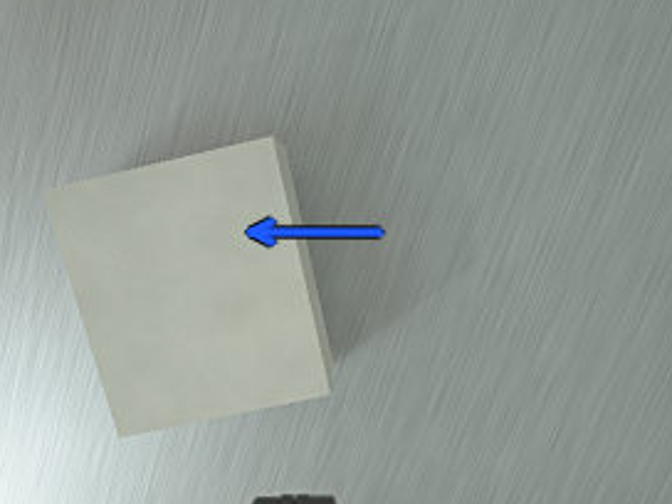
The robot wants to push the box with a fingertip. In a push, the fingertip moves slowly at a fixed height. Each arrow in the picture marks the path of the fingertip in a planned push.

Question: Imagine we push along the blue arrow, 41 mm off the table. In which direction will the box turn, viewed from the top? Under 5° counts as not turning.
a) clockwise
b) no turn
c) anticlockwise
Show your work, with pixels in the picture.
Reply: The push goes from (379, 232) to (251, 232).
In the picture, it goes mostly left.
The center of mass is at (204, 287). Projected to the push's height, it's at (200, 290).
The push's line passes above the center of mass.
Pushing left, above the center of mass, turns it counterclockwise.
Answer: c
